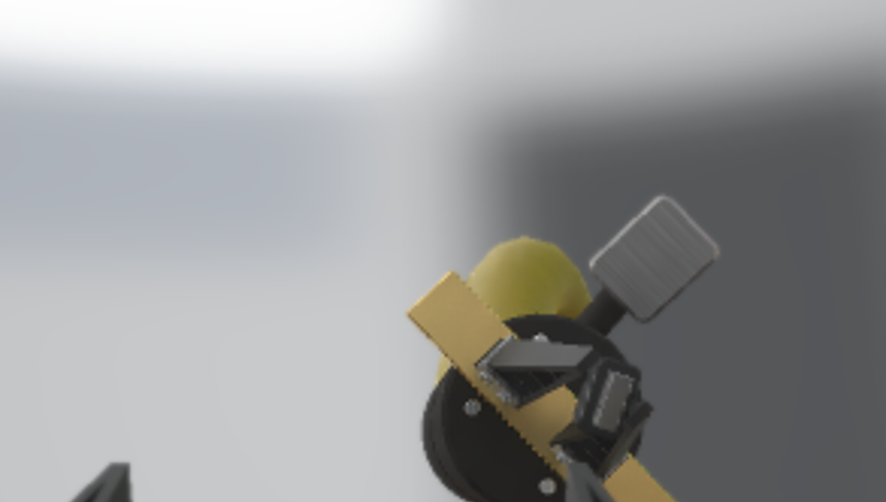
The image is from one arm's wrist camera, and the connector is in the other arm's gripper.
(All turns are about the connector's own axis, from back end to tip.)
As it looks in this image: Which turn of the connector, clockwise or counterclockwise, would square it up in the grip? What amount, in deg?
clockwise, 28°
